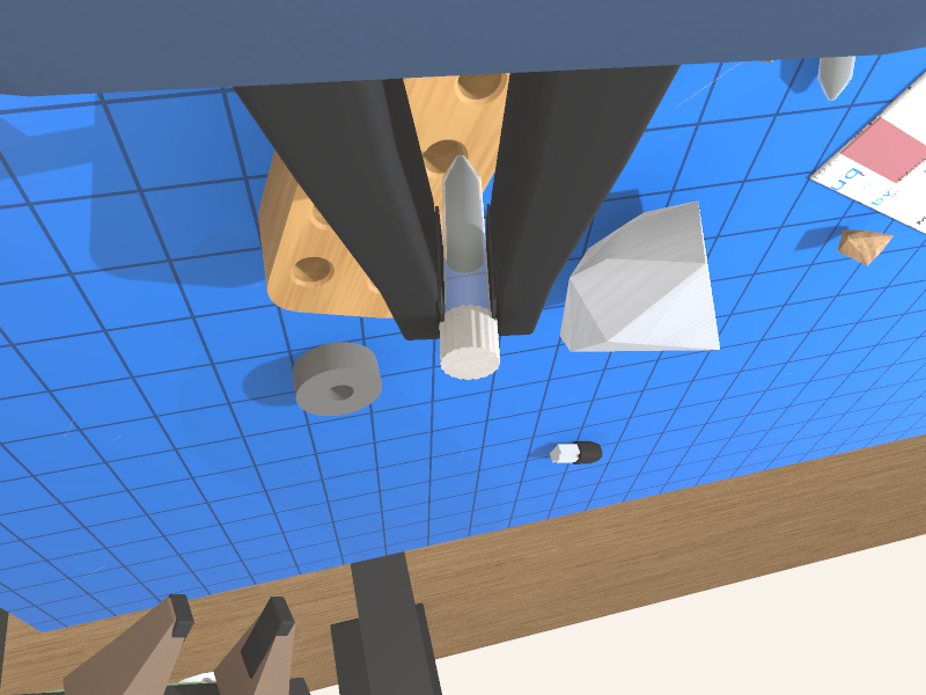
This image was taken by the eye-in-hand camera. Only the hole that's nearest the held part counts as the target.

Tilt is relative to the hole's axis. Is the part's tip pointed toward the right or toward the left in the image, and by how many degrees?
Toward the right, 12°
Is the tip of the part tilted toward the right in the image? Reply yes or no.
yes
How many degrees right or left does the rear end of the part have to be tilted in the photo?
12° right.
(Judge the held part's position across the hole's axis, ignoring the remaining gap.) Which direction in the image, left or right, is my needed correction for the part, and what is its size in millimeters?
Left, 4.4 mm
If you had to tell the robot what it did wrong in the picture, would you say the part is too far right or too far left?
I'd say it's too far right.
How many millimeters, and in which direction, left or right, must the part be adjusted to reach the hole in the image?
4.4 mm, left
